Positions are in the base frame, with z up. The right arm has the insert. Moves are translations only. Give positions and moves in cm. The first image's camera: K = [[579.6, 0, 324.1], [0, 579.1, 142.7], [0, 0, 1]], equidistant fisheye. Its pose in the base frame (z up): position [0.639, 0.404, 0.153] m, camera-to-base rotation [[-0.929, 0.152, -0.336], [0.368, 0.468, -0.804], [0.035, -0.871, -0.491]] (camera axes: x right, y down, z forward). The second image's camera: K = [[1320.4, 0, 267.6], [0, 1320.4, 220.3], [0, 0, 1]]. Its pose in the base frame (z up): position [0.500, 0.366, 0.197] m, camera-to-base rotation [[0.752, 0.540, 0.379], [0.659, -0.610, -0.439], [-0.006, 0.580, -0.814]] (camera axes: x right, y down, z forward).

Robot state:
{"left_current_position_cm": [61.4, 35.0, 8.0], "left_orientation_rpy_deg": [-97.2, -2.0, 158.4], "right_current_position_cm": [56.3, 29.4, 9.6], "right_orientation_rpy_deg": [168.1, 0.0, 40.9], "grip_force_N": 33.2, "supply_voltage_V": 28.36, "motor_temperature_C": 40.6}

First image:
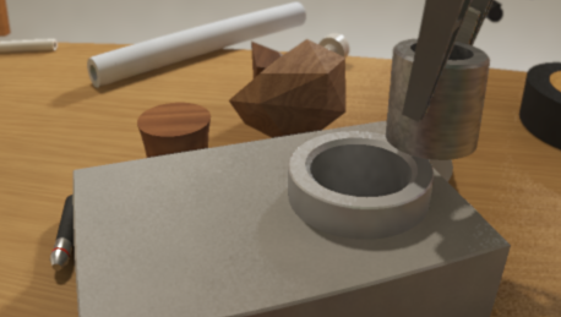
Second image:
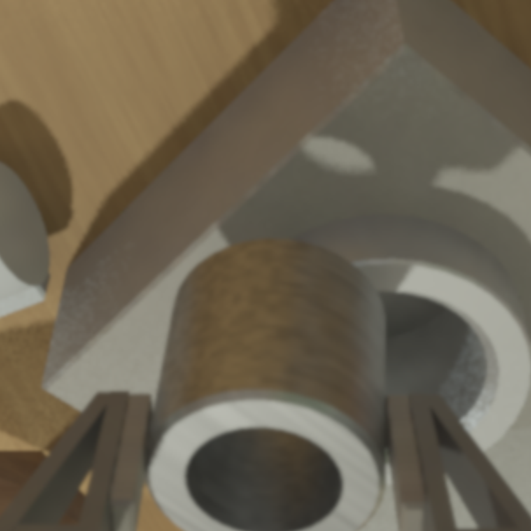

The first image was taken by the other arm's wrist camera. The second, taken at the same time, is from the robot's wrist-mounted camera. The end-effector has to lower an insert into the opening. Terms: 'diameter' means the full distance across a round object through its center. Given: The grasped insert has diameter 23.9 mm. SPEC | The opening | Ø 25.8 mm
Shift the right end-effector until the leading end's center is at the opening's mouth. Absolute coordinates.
[58.1, 29.2, 9.1]
